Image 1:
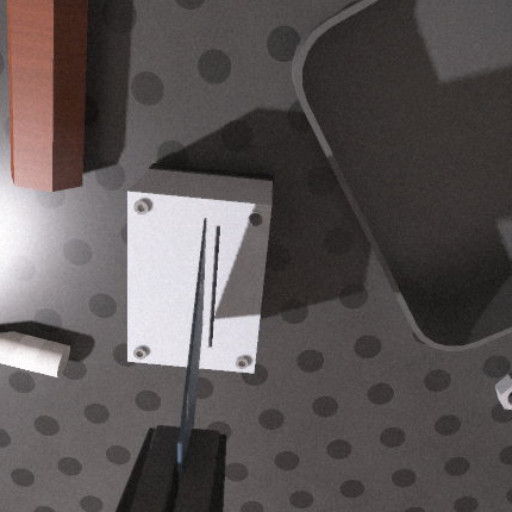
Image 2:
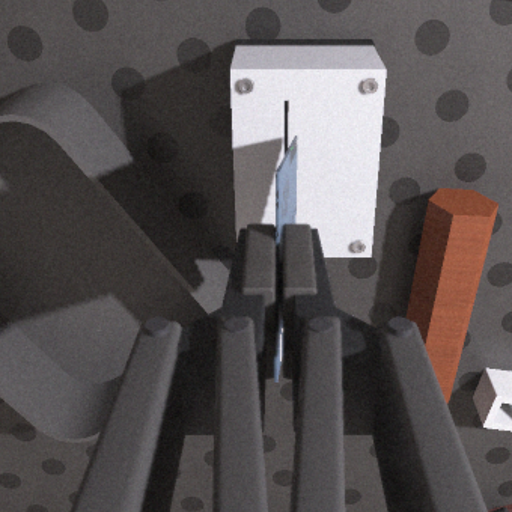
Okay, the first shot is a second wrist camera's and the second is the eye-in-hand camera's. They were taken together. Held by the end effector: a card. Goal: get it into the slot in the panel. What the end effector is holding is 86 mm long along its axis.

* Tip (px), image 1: (203, 277)
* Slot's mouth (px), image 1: (214, 289)
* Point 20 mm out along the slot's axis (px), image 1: (208, 314)
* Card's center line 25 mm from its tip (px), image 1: (198, 325)
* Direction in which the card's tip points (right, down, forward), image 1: [-0.03, -0.59, 0.81]
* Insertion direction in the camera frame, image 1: [0.02, -0.36, 0.93]
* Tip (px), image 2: (295, 208)
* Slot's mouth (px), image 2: (285, 171)
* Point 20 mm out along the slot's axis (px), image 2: (285, 194)
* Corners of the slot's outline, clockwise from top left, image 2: (283, 103), (287, 103), (286, 232), (283, 232)
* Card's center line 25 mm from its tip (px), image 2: (291, 224)
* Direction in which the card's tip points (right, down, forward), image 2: [0.08, -0.26, 0.96]
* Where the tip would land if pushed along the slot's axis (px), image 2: (294, 196)
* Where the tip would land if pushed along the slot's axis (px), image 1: (207, 265)

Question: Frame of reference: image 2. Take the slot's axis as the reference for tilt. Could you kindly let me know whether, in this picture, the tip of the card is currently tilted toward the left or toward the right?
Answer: The tip is tilted toward the right.

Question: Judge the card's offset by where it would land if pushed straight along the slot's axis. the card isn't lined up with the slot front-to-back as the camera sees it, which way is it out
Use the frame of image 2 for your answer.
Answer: back, away from the camera

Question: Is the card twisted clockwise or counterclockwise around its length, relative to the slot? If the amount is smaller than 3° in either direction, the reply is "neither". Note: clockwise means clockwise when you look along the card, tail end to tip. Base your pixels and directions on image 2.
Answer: neither

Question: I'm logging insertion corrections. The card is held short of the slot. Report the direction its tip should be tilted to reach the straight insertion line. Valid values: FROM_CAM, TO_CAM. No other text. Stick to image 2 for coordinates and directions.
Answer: TO_CAM

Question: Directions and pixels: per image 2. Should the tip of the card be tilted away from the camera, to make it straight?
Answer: No

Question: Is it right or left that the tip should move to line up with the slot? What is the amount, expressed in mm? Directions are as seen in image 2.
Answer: Left, 3.1 mm

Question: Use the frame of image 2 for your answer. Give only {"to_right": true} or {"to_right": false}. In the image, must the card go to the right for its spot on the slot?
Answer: {"to_right": false}

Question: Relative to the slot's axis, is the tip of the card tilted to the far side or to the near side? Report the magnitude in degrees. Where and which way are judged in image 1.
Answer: Near side, 13°

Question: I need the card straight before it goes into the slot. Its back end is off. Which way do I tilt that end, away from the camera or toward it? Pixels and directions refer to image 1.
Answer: Toward the camera.

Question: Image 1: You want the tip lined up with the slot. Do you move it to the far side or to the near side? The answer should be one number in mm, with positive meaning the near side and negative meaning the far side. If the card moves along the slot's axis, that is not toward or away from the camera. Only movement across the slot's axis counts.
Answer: -9.5
